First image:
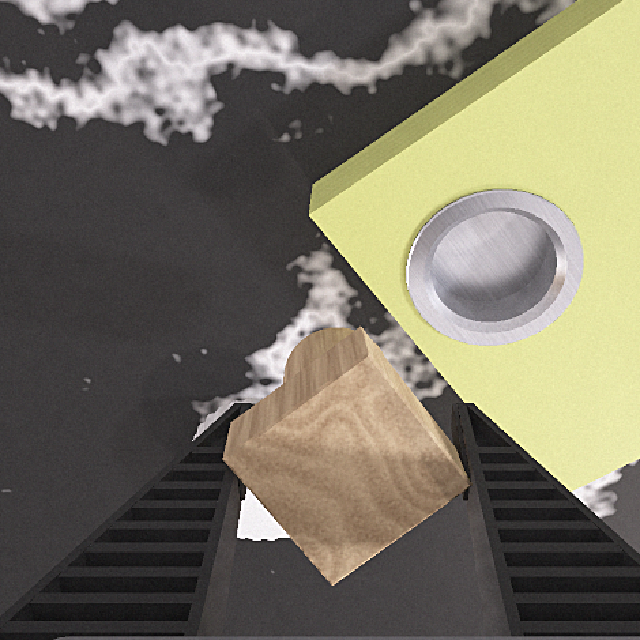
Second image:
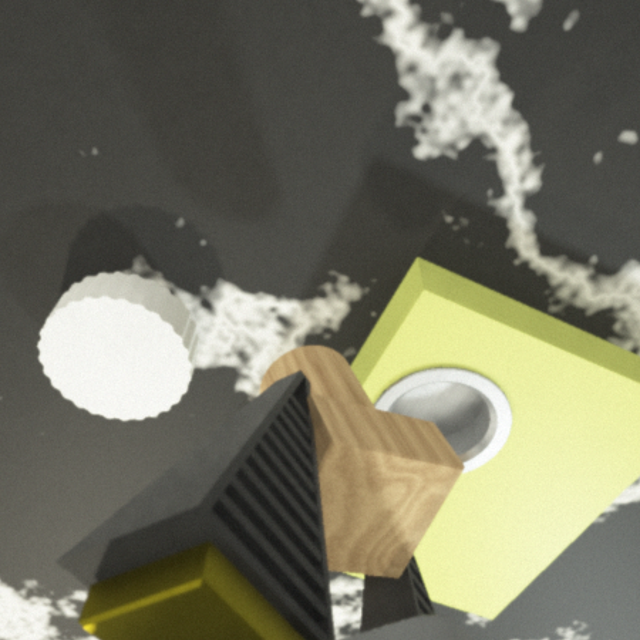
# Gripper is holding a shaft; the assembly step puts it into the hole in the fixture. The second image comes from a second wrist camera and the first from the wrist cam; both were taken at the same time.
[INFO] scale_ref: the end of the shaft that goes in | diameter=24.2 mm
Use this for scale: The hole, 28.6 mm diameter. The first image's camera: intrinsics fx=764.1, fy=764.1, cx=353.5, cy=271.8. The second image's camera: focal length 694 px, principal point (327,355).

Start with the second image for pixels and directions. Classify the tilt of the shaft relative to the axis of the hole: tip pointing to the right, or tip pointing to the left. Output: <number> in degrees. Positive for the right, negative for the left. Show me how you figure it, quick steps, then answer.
Tip at (306,387)
30 mm back along its center line: (341,459)
If it were straight, that would be at (301,472)
The difference has a component of 41.2 px to the right
At about 4.6 px/mm, that's 41.2 / 4.6 = 9.0 mm
Its back end leans asin(9.0 / 30) = 17° that way, so its tip points to the left
=> -17
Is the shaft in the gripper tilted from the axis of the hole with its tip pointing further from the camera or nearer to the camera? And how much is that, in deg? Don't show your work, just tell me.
3 degrees further
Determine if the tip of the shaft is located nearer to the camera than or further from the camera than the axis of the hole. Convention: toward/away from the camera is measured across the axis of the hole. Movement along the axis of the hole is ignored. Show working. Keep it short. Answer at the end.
The second image: tip at (306,387), hole at (439,426)
The first image: tip at (336,378), hole at (495,273)
Let g be the gap along the axis, d the offset away from the second image's camera, and s the offset to the right in the second image
s ≈ -34.5 mm
In the second image it looks -15.0 mm out along the axis: 0.66 g + 0.74 d + 0.1 s = -15.0
In the first image it looks -41.5 mm across the axis (right is positive): 0.72 d + 0.7 s = -41.5
Solving: g = 9.5 mm, d = -24.1 mm
=> nearer
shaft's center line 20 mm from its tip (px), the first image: (341,410)
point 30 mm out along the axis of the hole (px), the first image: (520,347)
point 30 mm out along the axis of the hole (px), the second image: (454,507)
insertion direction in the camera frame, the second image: [0.02, -0.57, 0.82]
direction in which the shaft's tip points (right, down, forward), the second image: [-0.28, -0.48, 0.83]
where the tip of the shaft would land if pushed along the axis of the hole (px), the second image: (308,365)
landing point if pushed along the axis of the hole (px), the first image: (337,354)
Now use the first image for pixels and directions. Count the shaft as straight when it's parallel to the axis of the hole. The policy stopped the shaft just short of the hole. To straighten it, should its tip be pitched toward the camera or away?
Its tip should be pitched toward the camera.
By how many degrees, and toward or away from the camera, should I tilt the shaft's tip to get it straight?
16 degrees, toward the camera.
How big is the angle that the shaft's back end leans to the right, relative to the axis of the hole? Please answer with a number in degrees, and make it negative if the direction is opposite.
6
